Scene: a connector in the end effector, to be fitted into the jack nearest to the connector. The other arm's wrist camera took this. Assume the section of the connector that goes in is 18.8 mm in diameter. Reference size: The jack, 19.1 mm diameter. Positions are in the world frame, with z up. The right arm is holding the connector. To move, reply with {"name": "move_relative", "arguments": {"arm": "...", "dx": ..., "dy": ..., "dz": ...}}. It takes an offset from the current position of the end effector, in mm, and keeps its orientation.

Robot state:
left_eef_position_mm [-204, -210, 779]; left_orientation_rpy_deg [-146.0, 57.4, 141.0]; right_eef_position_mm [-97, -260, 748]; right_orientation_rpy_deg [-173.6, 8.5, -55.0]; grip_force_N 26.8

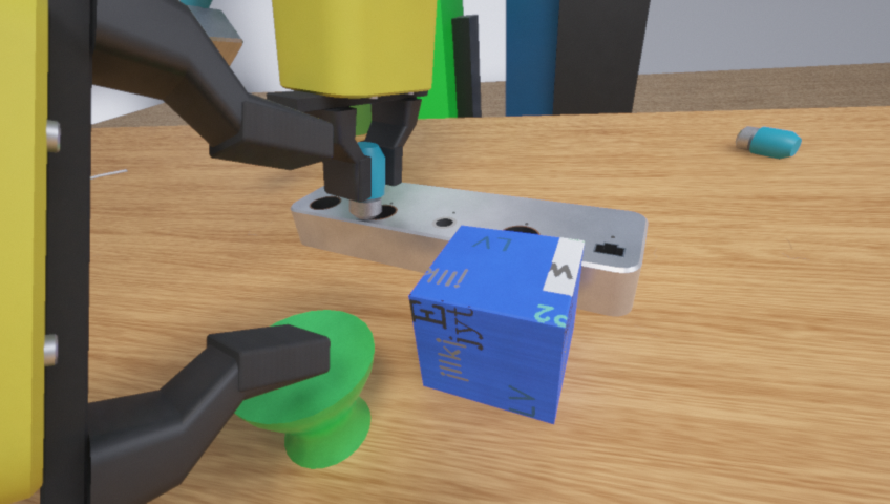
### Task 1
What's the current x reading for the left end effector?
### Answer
-204
